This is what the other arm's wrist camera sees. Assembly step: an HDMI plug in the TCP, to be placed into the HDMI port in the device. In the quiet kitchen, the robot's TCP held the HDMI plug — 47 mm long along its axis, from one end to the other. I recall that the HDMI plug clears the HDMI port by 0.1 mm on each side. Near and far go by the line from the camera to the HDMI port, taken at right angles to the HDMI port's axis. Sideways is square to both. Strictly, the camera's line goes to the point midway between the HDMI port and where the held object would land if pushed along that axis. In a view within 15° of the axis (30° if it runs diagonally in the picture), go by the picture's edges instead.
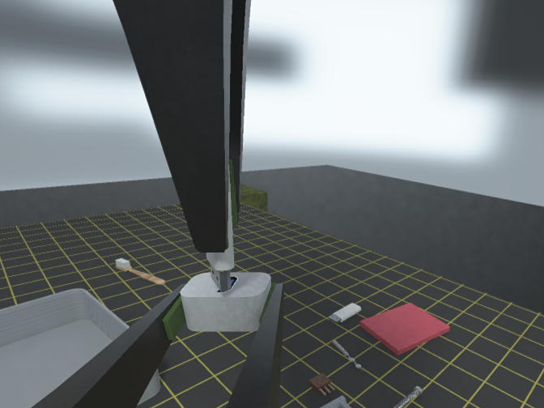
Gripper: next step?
Swing the HDMI plug's tail end 4° left, pivoting on its tip. Roll it 34° clockwise, as seen from its tail end. Shift the HDMI plug 3 mm right and 6 mm to the far side. Then push it straight in.
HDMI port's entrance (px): (228, 283)
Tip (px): (221, 284)
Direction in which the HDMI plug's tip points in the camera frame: [-0.07, 0.93, 0.36]
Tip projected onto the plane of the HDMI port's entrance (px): (222, 291)
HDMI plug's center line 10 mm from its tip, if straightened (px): (218, 261)
